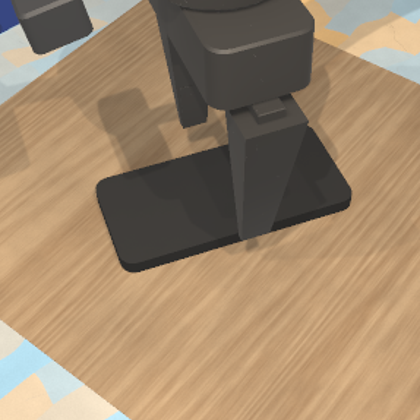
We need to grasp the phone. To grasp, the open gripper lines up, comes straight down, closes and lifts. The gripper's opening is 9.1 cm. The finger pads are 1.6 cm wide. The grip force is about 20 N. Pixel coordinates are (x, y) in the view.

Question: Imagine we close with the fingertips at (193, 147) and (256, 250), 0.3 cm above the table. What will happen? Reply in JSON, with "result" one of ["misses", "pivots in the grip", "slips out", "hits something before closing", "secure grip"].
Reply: {"result": "secure grip"}
